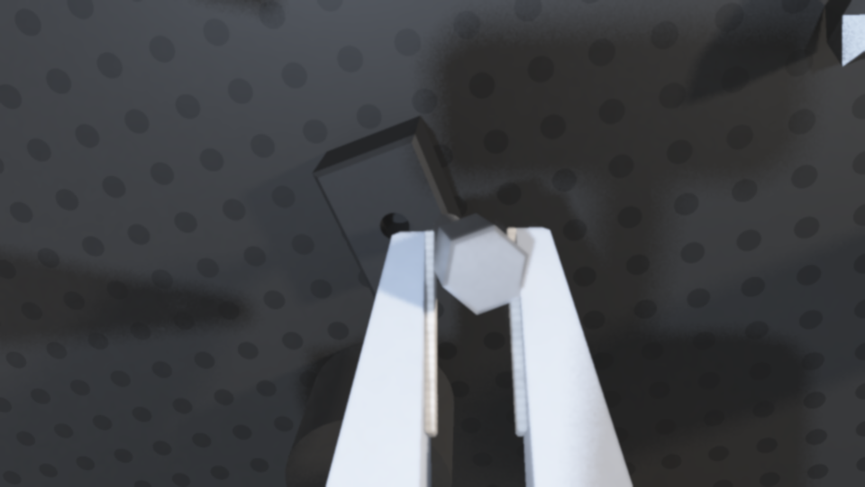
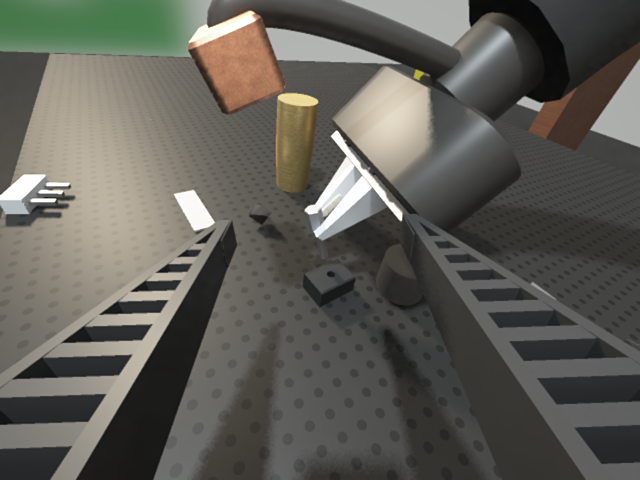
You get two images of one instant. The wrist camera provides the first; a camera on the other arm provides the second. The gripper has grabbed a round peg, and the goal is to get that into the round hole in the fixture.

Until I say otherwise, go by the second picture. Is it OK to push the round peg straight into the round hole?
No. Swing the round peg's rear end 19° to the right, pivoting on its leading end. Move the round peg 6.7 mm to the right and 8.2 mm toward the viewer. Then push it straight in.
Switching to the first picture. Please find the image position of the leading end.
x=447, y=228
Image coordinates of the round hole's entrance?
x=394, y=226
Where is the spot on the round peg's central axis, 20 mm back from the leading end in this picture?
x=464, y=246
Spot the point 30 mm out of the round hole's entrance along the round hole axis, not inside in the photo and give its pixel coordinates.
x=372, y=310
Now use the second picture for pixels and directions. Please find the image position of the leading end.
x=324, y=256
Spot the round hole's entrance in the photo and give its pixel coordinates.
x=330, y=274
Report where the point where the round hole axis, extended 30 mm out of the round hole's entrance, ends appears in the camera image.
x=338, y=240
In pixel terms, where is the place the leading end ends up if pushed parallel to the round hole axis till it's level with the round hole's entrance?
x=322, y=264
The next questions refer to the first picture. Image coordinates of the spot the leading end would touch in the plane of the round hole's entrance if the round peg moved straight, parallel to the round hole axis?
x=448, y=212
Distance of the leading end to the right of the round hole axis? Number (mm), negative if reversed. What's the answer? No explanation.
9.5
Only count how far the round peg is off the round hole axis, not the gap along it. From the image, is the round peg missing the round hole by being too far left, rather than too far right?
No
